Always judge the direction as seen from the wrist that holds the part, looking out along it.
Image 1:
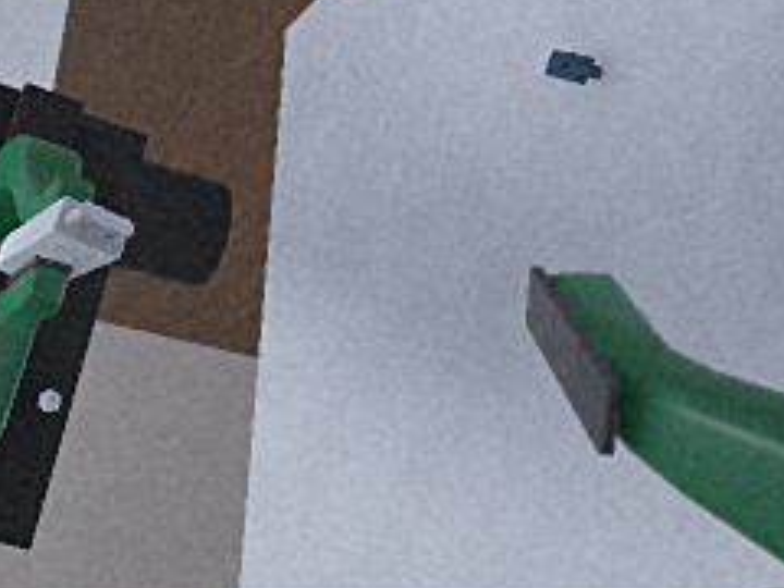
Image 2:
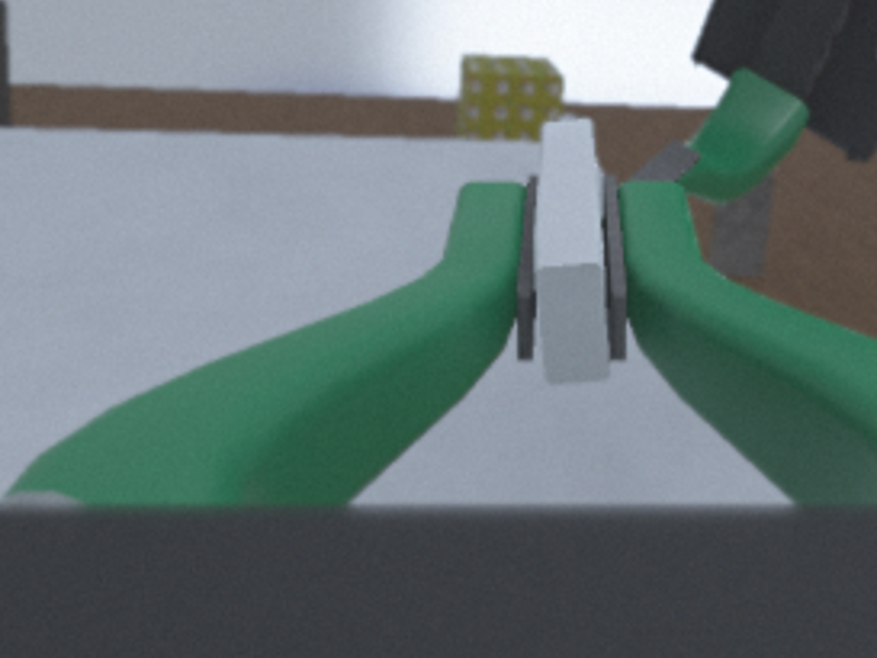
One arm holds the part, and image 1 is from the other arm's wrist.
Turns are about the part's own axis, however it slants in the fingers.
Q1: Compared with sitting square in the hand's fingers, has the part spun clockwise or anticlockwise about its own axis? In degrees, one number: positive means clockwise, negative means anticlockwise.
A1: -5
